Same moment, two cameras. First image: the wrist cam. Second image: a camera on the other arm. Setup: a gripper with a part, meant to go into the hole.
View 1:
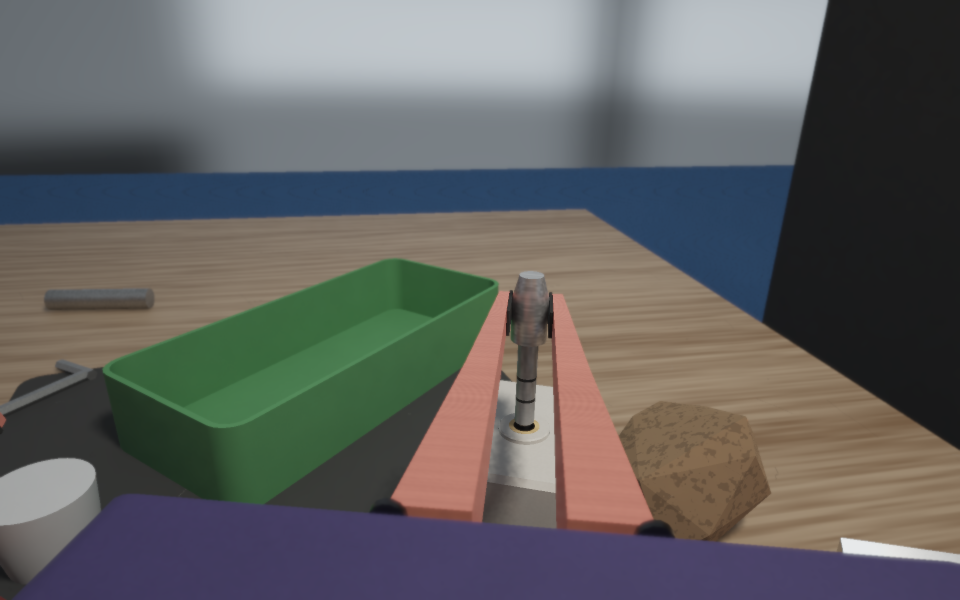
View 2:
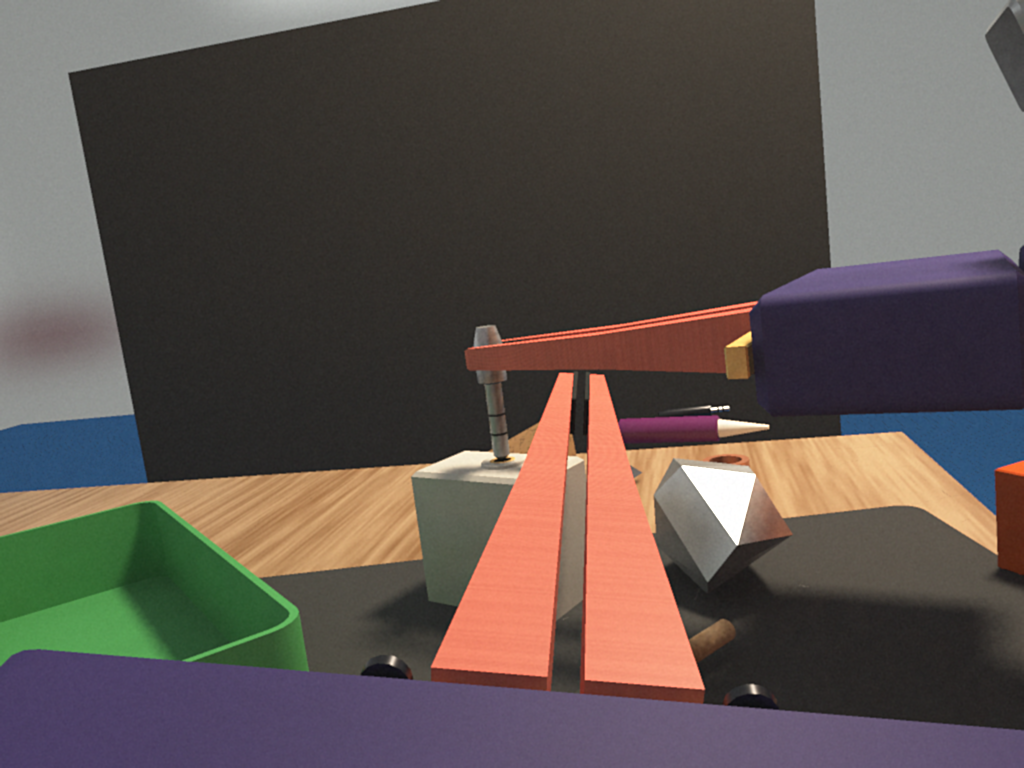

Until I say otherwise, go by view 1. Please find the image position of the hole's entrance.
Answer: x=524, y=425

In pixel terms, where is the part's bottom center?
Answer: x=524, y=422

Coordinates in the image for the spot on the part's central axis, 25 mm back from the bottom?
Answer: x=527, y=353

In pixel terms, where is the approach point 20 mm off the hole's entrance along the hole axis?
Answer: x=527, y=371

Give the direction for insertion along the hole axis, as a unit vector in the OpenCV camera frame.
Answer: [-0.02, 0.93, 0.36]

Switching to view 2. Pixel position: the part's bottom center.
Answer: x=502, y=456

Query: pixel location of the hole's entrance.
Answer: x=502, y=459

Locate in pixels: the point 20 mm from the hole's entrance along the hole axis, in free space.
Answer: x=496, y=409

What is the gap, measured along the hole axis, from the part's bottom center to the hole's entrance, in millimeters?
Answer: 1.2

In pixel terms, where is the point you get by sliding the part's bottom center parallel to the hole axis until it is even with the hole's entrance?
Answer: x=502, y=459

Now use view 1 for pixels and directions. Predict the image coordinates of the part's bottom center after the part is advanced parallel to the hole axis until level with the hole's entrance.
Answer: x=524, y=425

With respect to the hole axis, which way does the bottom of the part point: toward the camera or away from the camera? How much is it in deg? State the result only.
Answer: 0 degrees
